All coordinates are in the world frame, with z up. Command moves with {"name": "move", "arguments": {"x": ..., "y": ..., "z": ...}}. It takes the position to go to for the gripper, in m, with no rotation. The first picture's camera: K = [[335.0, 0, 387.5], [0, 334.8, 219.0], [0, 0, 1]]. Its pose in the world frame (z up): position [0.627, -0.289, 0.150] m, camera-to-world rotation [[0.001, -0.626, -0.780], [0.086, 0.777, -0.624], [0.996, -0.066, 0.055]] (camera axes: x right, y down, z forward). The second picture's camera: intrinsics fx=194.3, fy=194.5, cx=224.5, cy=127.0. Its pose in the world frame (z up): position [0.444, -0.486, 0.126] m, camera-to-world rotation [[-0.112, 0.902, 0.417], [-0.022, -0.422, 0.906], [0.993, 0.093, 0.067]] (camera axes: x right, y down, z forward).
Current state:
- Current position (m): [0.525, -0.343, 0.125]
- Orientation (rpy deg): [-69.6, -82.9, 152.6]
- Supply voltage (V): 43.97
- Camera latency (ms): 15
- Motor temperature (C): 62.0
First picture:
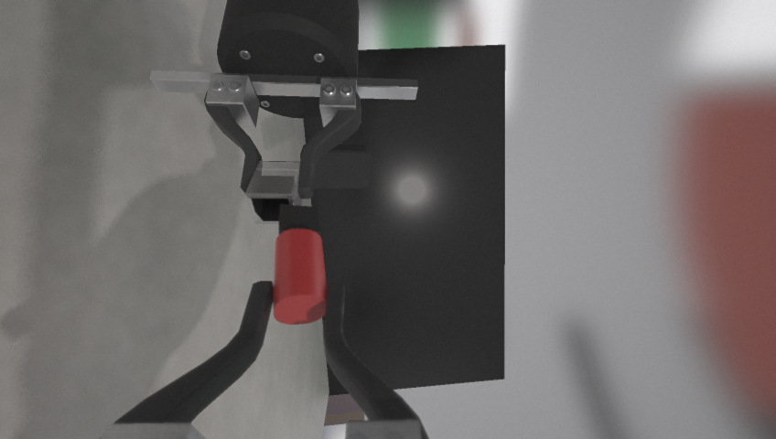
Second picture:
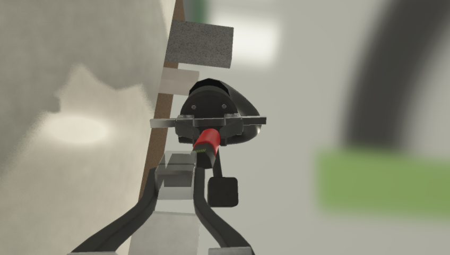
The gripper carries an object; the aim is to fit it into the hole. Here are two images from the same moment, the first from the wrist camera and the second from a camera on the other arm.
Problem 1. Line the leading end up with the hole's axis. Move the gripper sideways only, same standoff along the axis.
{"name": "move", "arguments": {"x": 0.524, "y": -0.343, "z": 0.113}}
